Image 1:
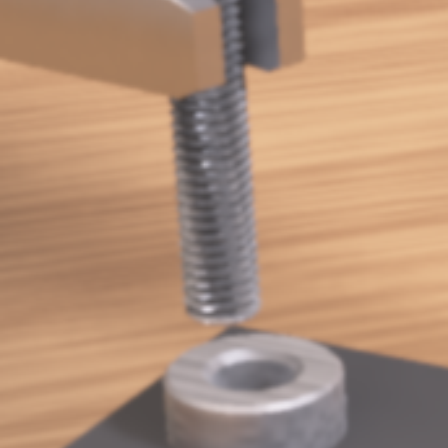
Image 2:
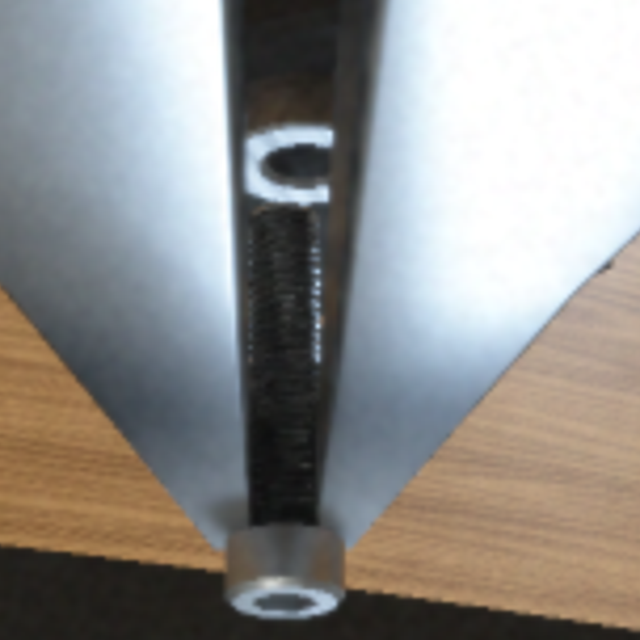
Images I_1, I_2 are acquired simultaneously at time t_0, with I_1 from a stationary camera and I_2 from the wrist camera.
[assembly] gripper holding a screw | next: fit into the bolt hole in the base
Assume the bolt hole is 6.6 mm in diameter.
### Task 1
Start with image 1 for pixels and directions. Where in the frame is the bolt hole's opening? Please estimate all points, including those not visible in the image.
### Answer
(253, 369)
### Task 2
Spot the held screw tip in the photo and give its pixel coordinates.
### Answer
(223, 310)
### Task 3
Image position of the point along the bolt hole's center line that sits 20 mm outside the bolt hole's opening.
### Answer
(237, 130)
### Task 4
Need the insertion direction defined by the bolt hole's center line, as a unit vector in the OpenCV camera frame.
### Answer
[-0.02, 0.88, 0.47]
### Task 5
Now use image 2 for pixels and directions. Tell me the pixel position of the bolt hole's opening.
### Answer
(305, 166)
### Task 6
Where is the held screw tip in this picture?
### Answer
(283, 217)
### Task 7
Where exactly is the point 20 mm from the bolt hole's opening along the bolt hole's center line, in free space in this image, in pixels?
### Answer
(306, 381)
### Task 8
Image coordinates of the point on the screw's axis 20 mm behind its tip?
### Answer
(284, 439)
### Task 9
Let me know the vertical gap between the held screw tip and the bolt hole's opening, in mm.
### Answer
5.4
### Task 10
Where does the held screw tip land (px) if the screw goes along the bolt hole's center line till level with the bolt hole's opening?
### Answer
(283, 161)
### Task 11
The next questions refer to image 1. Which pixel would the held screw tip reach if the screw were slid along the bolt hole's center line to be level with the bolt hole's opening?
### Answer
(227, 372)
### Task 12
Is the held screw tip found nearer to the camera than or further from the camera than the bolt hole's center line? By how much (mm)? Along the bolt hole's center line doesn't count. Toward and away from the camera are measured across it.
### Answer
0.4 mm nearer
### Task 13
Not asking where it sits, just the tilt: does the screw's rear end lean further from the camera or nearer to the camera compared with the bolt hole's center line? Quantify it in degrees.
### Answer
0°
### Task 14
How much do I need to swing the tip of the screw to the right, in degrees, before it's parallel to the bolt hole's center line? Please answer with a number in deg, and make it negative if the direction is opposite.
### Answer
0
